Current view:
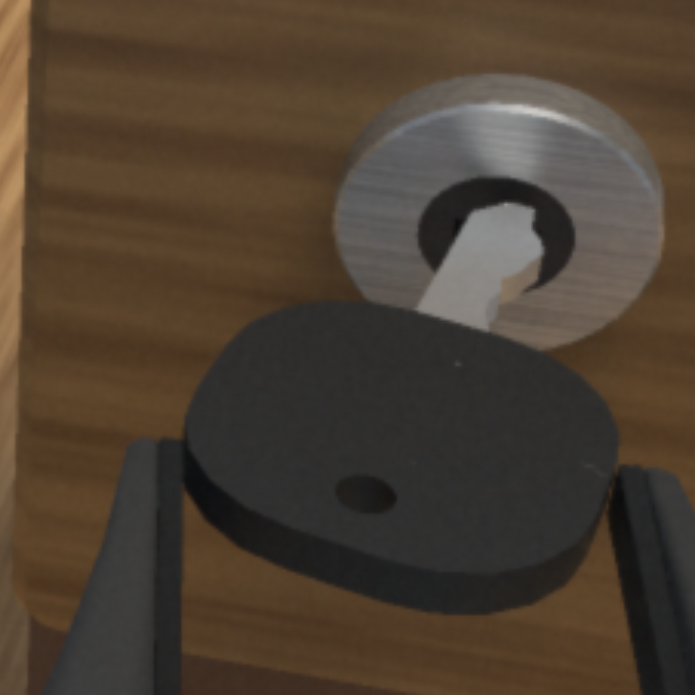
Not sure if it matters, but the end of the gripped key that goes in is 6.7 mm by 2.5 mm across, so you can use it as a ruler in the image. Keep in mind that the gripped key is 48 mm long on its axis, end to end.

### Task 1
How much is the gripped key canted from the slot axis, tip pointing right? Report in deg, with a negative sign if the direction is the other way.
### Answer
13
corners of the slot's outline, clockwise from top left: (455, 218), (541, 230), (535, 256), (450, 243)
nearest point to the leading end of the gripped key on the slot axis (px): (494, 250)

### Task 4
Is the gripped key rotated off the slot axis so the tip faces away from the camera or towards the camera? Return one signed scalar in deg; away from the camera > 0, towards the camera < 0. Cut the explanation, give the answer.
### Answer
9
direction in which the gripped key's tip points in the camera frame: [0.44, -0.45, 0.78]
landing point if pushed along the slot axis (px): (520, 205)
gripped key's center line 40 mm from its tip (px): (370, 498)

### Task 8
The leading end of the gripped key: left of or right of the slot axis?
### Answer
right

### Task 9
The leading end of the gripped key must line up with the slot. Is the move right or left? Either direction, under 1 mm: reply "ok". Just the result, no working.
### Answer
left
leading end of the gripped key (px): (519, 218)

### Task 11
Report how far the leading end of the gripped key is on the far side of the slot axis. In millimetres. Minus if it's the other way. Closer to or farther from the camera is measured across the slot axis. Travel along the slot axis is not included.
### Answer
-3
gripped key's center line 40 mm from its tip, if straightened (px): (505, 592)

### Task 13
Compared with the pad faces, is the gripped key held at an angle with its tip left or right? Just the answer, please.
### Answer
right
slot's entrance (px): (495, 237)
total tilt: 16°
